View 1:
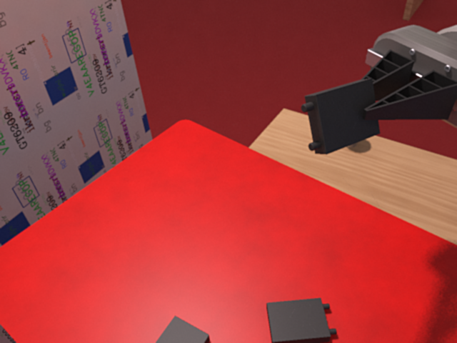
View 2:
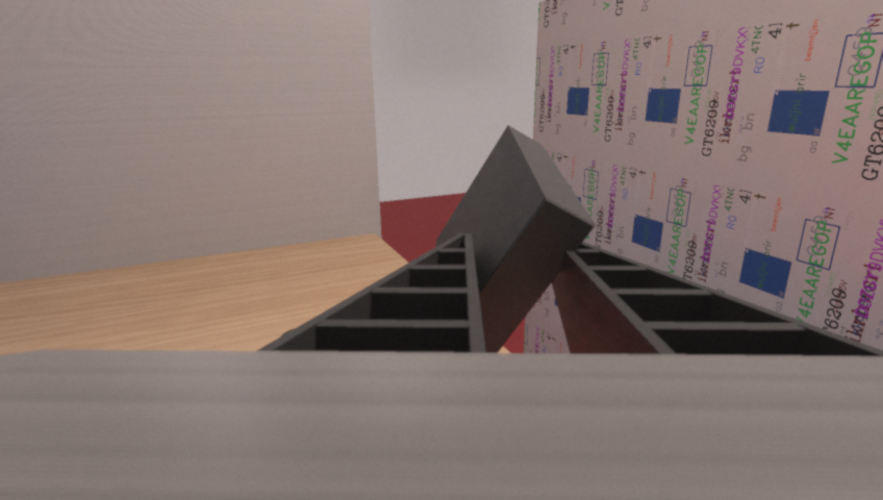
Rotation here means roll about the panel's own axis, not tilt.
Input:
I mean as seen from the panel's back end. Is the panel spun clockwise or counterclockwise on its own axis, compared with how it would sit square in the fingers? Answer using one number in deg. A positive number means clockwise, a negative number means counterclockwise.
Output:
30
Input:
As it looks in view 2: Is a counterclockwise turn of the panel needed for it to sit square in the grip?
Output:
Yes
